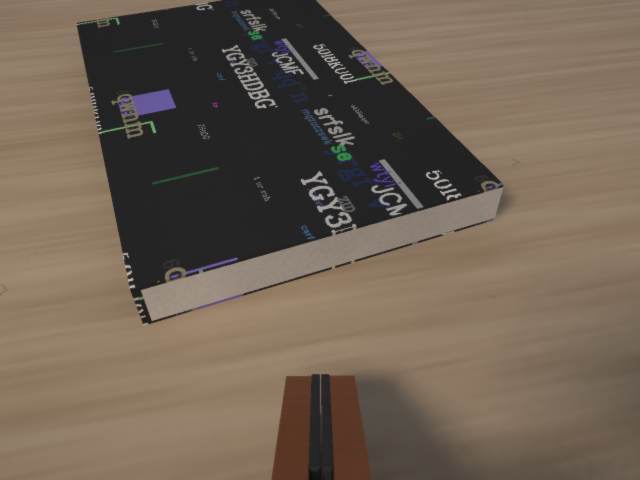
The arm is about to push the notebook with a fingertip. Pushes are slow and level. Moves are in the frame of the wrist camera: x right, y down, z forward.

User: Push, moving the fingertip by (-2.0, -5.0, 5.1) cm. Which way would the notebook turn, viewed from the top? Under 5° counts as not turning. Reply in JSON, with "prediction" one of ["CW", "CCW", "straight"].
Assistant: {"prediction": "straight"}

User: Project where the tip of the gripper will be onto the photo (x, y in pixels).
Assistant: (249, 179)
